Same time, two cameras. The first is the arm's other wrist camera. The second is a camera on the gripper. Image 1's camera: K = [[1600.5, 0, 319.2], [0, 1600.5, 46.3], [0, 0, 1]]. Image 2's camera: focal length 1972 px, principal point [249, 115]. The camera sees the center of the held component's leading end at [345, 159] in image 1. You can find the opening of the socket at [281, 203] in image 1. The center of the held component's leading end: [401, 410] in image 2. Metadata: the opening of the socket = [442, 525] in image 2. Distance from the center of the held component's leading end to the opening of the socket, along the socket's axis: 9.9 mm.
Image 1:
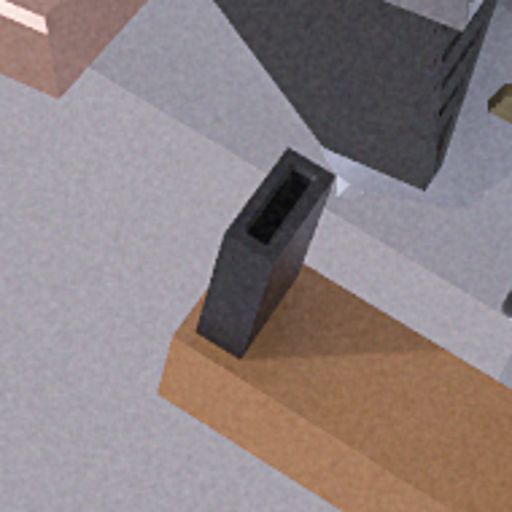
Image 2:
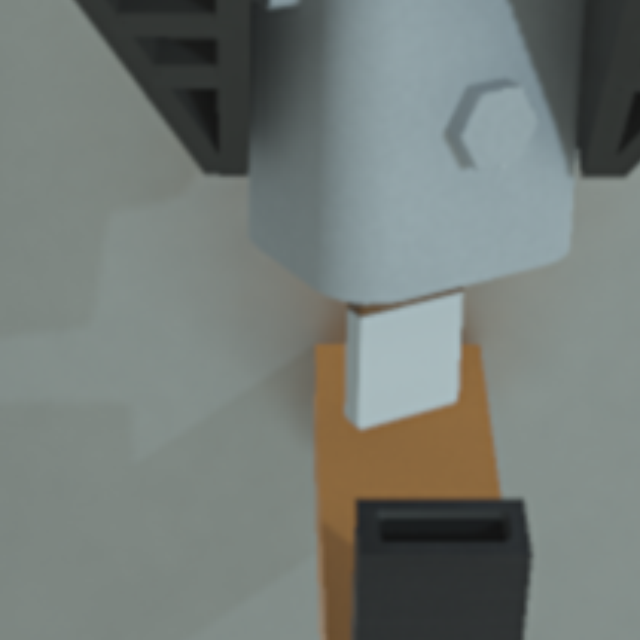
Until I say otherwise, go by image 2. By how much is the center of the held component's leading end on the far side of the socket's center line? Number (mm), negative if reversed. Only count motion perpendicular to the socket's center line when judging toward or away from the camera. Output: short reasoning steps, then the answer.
Image 2: tip at [401, 410], socket at [442, 525]
Image 1: tip at [345, 159], socket at [281, 203]
Let g be the gap along the axis, d the offset away from image 2's camera, and s the offset to the right in image 2
s ≈ -4.4 mm
In image 2 it looks 10.0 mm out along the axis: 0.7 g + 0.71 d + 0.01 s = 10.0
In image 1 it looks 5.7 mm across the axis (right is positive): 0.93 d - 0.36 s = 5.7
Solving: g = 9.9 mm, d = 4.4 mm
Answer: +4.4
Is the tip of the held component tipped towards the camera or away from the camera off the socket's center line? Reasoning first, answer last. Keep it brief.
If it were straight, the held component would be seen about 48° from end-on
It's seen about 61° from end-on
Its back end leans 61 - 48 = 13° away from the camera, so its tip points towards the camera
Answer: towards
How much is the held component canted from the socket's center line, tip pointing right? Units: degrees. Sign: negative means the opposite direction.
+1
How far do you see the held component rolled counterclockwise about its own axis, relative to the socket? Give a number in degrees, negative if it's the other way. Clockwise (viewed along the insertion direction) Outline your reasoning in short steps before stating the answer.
Across its tip, its midline runs from [353, 424] to [448, 397]
Matched to the socket, that would run from [344, 410] to [458, 410]
So it's rolled about 30° counterclockwise
Answer: +30
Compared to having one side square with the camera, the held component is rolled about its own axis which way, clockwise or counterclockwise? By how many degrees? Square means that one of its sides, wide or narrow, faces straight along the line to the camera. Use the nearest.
counterclockwise, 35°
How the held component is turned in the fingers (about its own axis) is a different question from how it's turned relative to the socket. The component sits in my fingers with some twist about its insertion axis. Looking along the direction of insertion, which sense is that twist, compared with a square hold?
Counterclockwise
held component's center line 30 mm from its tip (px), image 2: [412, 104]
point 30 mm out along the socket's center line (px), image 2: [460, 272]
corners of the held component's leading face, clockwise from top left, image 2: [347, 418], [441, 392], [455, 402], [360, 429]
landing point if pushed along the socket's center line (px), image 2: [397, 488]
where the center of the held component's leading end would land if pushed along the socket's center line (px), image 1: [329, 202]
